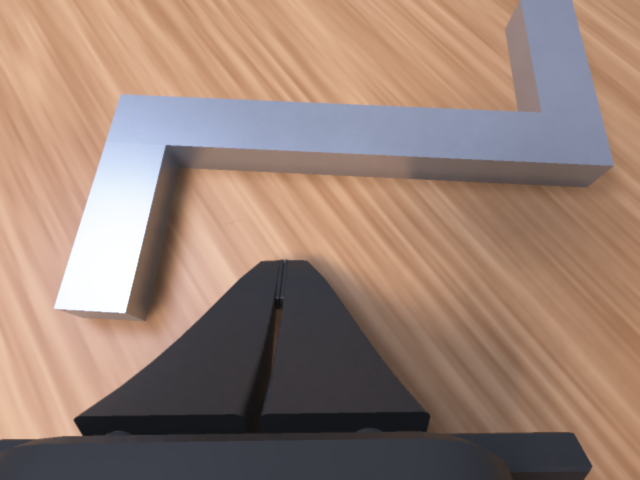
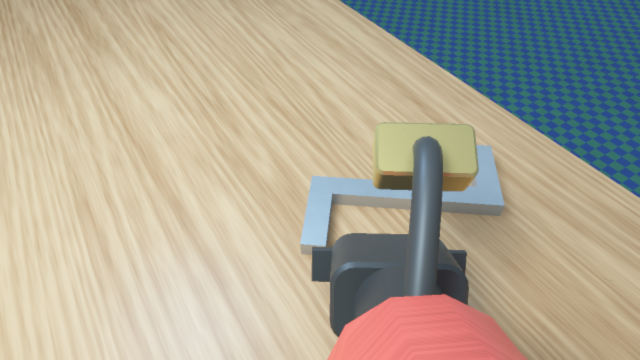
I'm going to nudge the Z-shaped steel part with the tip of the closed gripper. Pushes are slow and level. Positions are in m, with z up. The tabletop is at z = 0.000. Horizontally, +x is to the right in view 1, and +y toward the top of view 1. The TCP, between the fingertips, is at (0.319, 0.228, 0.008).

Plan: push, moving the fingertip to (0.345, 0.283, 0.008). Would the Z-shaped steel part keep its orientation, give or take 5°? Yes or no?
Yes

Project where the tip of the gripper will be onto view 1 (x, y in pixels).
(364, 115)

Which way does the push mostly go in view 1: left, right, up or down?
up

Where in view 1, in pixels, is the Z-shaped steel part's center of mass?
(354, 141)

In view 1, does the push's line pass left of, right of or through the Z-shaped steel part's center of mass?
Through it

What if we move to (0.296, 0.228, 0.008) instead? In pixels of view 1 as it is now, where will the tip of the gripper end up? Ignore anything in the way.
(208, 264)
